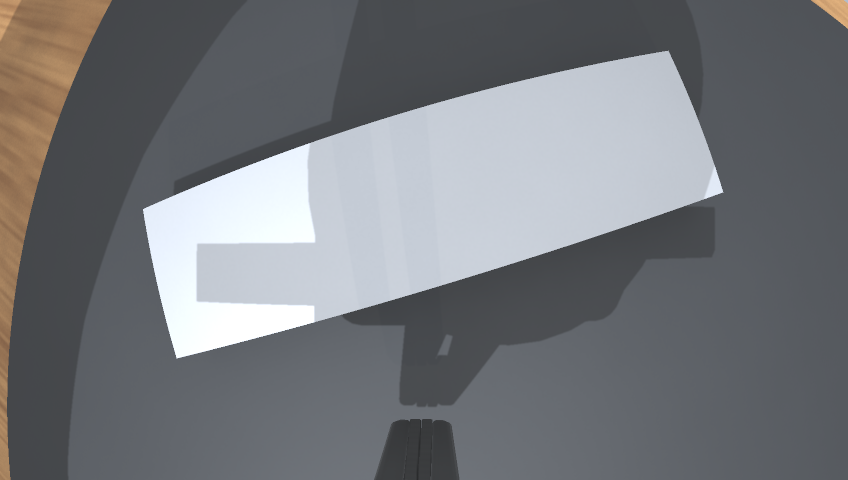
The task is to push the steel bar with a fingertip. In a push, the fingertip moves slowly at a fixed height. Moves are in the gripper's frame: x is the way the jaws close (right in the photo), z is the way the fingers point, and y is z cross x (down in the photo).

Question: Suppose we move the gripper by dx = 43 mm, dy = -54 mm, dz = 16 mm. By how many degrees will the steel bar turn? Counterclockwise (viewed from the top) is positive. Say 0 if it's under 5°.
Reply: 10
